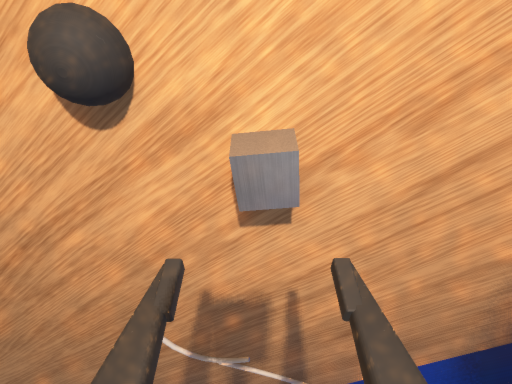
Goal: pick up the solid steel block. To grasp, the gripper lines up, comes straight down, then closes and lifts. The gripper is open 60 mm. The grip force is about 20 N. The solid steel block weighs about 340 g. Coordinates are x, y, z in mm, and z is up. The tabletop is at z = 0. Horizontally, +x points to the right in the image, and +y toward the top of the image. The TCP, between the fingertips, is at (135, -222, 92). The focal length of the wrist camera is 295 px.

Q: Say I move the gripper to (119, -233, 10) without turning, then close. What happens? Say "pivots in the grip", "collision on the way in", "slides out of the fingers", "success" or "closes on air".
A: collision on the way in

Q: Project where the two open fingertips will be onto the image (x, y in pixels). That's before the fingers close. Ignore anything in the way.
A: (186, 170) and (279, 170)

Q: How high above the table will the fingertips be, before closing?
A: 10 mm
